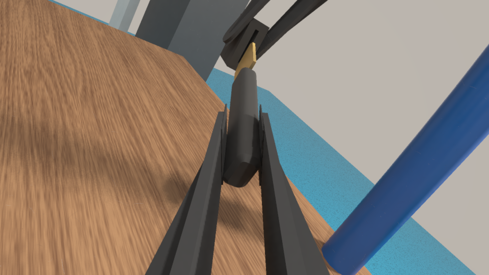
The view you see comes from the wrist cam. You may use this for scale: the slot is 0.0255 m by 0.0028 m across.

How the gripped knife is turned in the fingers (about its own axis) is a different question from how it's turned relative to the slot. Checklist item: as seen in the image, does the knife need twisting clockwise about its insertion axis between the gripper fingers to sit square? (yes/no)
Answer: No
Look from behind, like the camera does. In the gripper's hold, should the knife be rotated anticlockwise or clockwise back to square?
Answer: It should be rotated anticlockwise by 27.7 degrees.
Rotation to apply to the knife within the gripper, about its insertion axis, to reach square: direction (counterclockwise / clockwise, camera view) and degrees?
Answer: counterclockwise, 27.7°
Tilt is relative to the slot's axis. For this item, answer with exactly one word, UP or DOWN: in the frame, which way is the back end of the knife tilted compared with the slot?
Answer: DOWN
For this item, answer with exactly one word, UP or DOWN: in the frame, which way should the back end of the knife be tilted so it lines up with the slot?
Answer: UP
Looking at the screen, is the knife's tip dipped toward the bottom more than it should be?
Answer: No
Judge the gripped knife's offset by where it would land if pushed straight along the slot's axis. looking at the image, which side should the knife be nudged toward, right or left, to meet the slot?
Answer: right
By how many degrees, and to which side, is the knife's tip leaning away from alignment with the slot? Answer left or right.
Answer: 11.0 degrees, right
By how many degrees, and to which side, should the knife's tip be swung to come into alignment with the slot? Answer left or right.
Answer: 11.0 degrees, left
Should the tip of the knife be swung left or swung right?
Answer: It should be swung left.
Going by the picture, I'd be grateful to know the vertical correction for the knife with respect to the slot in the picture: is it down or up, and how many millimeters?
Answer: Up, 5 mm
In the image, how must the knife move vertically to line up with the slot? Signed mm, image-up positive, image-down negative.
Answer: +5 mm
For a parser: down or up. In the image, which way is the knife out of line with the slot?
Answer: down
